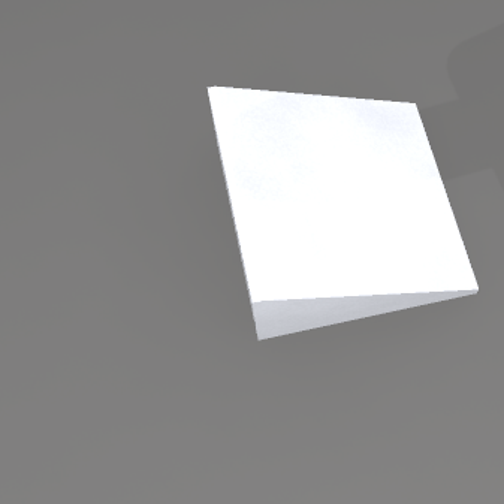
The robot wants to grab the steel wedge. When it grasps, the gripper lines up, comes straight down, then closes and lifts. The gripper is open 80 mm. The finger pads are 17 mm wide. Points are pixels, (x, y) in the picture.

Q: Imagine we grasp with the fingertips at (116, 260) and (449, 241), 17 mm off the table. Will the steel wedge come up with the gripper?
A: No
